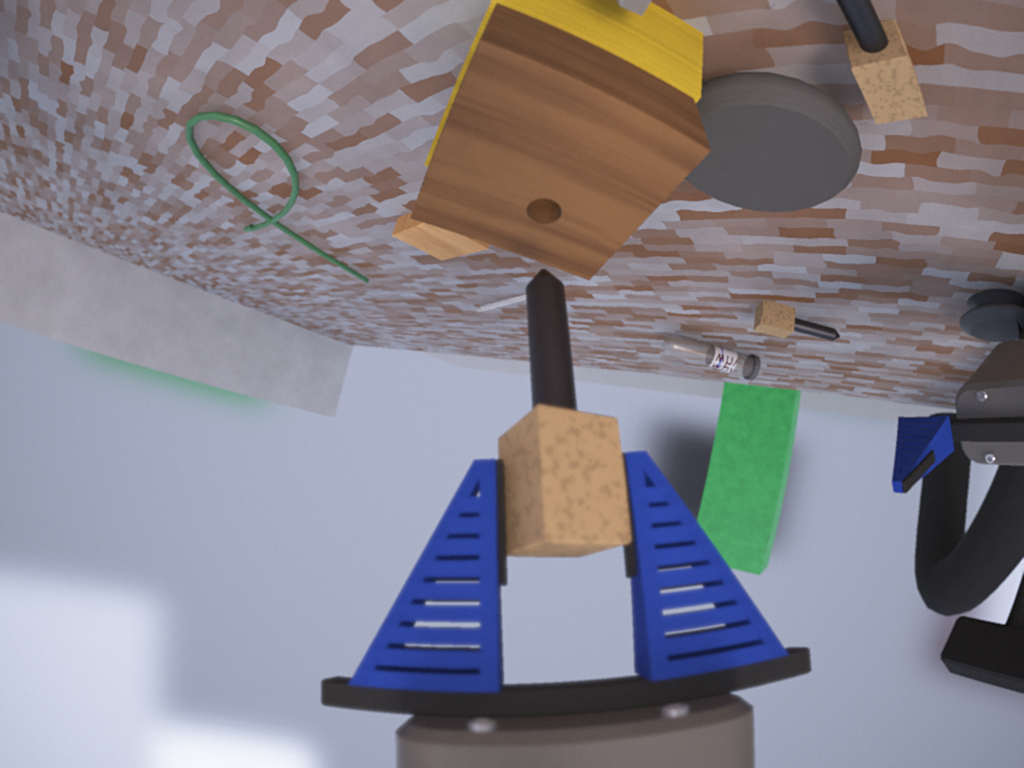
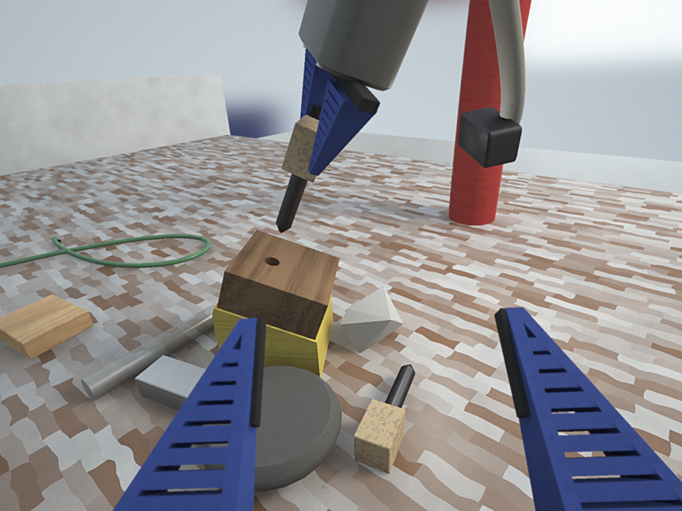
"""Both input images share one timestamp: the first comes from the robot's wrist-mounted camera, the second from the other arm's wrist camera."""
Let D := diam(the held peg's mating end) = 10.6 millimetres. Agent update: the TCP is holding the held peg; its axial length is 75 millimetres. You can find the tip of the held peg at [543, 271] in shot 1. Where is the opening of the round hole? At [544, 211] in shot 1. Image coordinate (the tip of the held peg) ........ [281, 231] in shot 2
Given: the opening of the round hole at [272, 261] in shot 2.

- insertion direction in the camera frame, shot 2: [-0.31, 0.84, 0.46]
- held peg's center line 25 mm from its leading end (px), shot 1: [549, 346]
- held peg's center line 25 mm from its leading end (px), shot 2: [291, 200]

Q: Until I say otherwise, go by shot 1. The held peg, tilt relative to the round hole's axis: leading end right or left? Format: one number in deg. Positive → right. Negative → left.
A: -8

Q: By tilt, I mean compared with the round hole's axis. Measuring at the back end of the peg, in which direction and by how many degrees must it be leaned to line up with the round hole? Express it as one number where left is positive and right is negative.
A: +8°
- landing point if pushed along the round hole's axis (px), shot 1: [548, 211]
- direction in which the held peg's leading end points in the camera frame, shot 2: [-0.36, 0.75, 0.55]
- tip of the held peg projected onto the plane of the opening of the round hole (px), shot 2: [272, 262]
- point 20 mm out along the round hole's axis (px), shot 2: [278, 236]
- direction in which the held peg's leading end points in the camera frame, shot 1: [-0.03, -0.88, 0.46]

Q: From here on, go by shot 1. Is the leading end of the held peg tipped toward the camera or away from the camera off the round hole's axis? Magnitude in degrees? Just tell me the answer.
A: away, 1°

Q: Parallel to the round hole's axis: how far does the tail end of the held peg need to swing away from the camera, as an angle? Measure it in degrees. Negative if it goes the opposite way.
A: +1
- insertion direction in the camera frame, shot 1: [0.10, -0.89, 0.45]

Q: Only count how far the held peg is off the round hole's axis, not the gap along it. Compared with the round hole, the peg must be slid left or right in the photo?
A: Left

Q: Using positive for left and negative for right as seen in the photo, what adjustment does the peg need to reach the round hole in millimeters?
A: +1.4 mm
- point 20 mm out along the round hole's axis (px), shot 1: [539, 258]

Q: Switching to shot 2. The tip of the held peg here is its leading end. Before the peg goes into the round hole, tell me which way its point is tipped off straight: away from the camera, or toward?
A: Away

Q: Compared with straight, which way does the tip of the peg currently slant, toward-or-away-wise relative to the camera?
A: Away from the camera

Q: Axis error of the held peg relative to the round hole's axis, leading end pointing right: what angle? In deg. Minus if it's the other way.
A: -3

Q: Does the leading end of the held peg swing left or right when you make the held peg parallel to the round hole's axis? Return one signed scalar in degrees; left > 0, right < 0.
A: -3
